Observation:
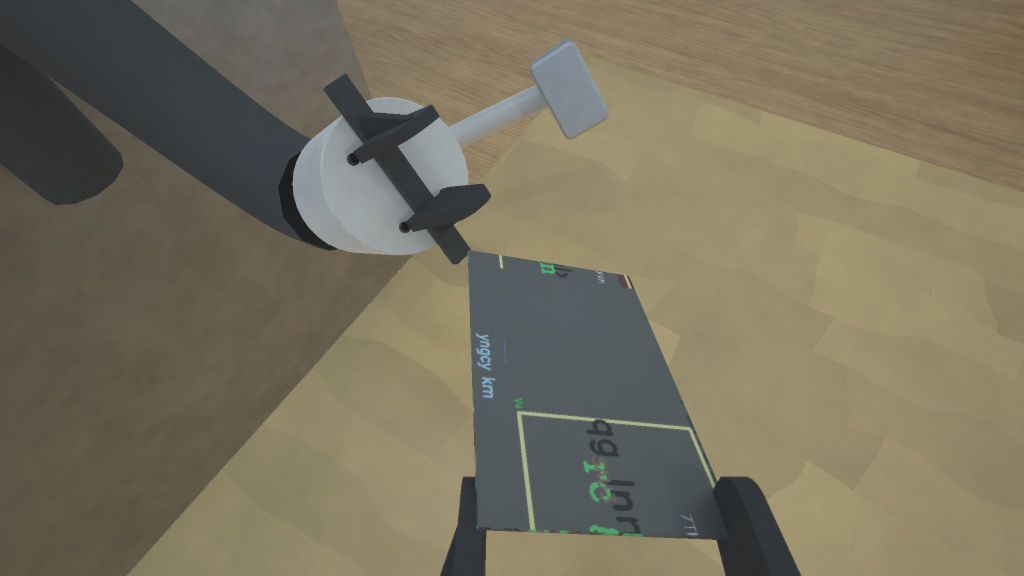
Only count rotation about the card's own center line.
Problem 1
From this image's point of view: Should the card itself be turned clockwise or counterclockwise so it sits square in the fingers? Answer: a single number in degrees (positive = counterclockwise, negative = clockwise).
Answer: 14
